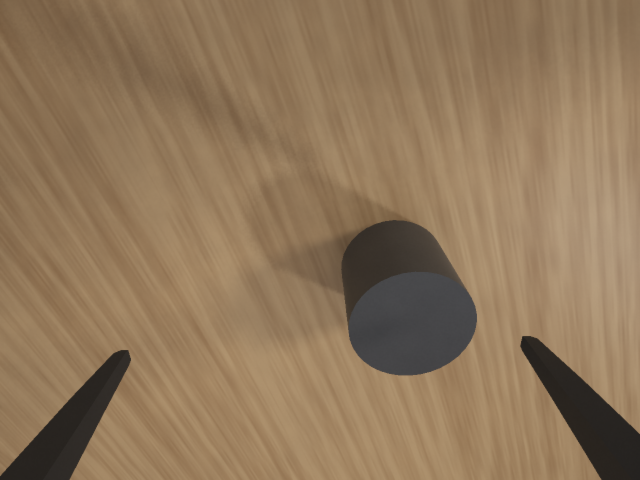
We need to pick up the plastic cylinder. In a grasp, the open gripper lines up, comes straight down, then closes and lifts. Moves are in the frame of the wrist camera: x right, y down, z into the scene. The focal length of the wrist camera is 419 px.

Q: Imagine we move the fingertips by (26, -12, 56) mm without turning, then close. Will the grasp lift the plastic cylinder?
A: Yes.
